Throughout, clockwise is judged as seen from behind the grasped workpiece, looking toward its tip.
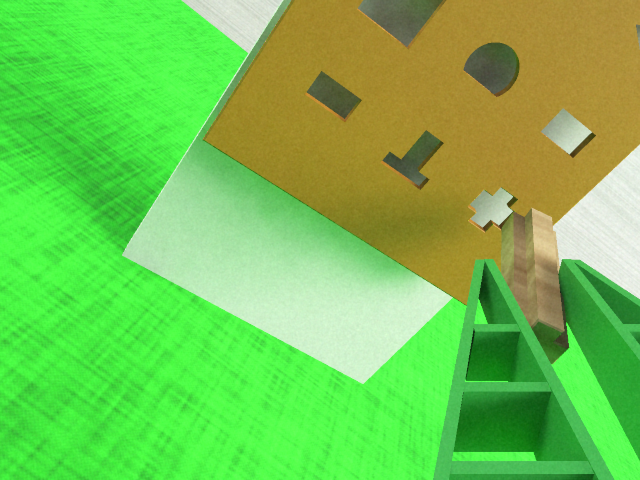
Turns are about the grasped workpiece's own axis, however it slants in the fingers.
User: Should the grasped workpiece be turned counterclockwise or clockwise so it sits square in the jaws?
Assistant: counterclockwise
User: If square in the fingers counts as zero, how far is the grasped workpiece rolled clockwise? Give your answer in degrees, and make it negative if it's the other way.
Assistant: 21
